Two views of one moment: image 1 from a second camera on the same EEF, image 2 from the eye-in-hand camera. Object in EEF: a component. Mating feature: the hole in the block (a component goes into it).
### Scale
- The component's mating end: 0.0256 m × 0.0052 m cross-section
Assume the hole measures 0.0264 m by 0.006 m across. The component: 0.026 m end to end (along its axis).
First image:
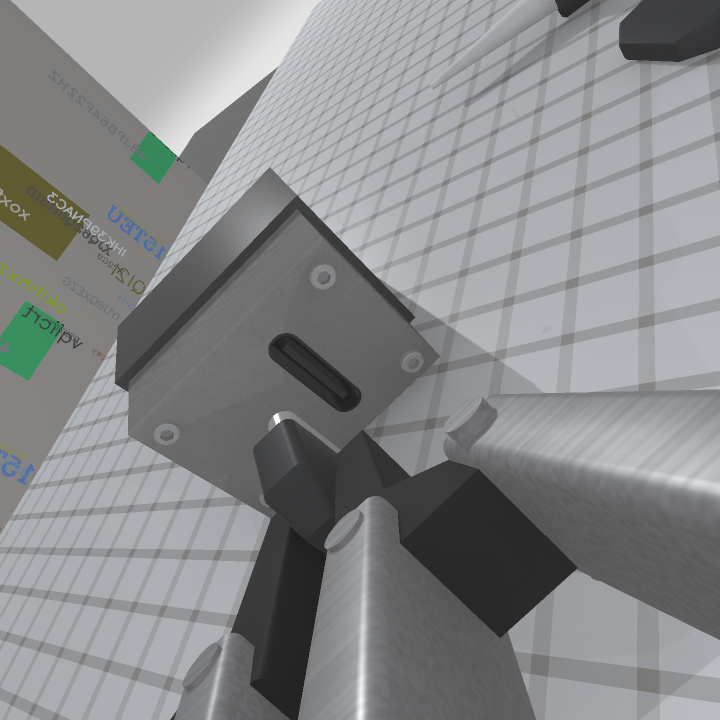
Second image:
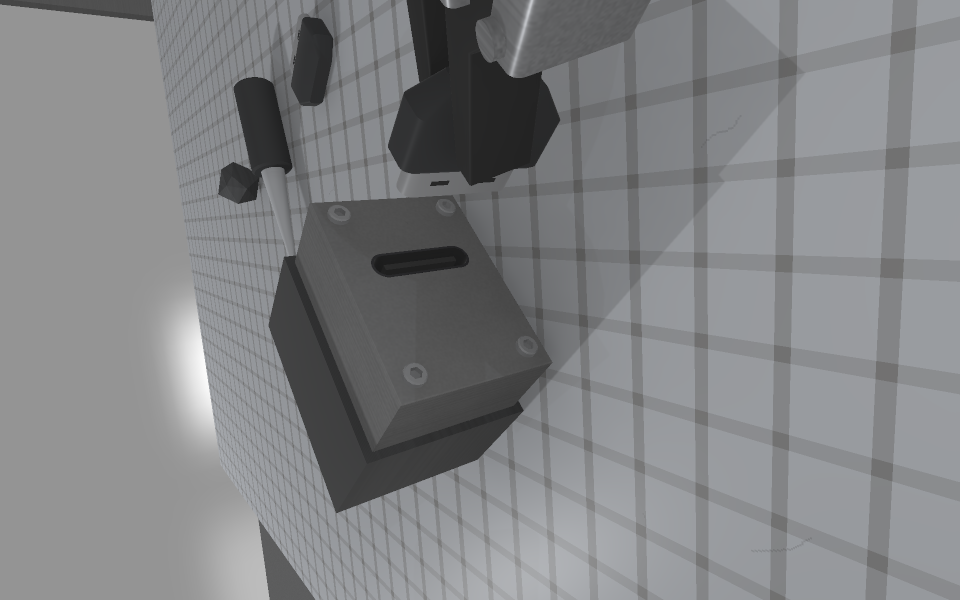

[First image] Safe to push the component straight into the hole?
Not yet. Move the component 6 mm right and 4 mm away from the camera. Then slide it straight in.
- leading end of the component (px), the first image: (323, 454)
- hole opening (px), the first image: (317, 374)
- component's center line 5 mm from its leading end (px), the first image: (330, 470)
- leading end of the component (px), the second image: (452, 186)
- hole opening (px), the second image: (422, 260)
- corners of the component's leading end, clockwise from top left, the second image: (393, 180), (496, 174), (506, 191), (403, 199)
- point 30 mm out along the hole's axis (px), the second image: (466, 171)
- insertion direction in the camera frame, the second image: [-0.39, 0.60, 0.70]
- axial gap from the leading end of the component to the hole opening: 30 mm
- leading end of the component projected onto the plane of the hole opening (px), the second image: (409, 275)
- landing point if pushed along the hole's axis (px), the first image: (287, 373)
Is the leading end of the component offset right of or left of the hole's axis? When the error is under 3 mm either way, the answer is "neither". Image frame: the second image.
neither
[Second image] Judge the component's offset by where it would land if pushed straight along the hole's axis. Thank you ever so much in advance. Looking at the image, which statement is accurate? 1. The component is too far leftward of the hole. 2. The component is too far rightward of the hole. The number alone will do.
1
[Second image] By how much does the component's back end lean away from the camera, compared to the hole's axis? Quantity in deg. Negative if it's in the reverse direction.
-1.5
